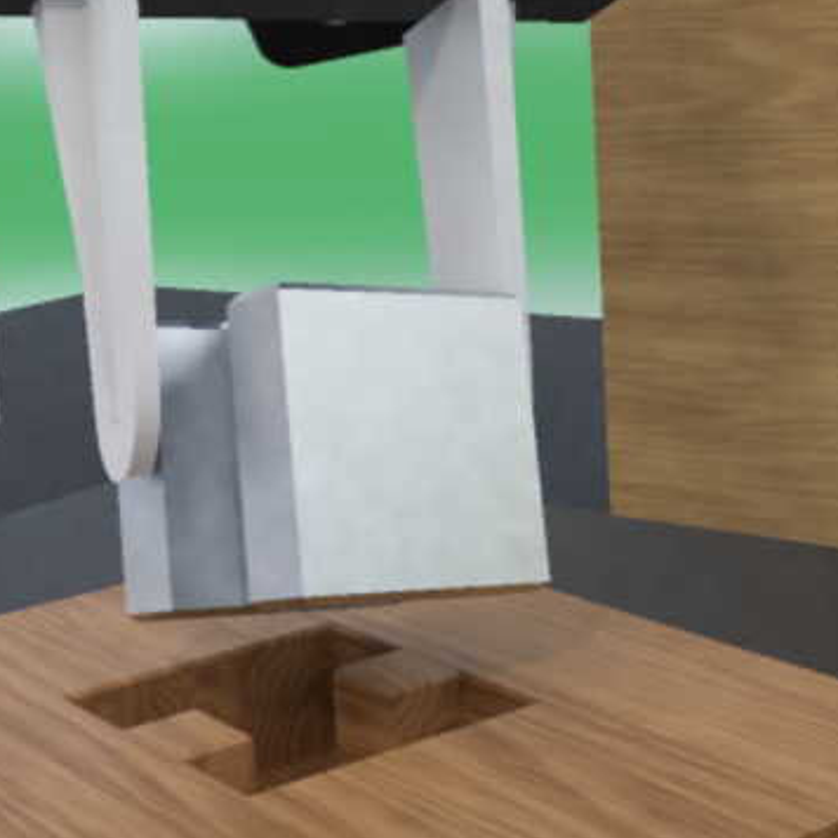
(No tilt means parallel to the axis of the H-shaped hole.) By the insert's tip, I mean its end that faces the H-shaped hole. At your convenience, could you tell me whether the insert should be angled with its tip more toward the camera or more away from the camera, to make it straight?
Away
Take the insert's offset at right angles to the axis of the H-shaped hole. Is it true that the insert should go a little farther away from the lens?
No
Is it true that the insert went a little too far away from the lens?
Yes
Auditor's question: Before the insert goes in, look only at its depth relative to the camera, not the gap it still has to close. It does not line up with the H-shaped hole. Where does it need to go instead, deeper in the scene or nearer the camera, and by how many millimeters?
Nearer the camera, 2.5 mm
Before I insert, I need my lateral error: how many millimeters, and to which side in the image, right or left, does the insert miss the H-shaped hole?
6.3 mm, right
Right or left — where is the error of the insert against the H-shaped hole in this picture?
Right
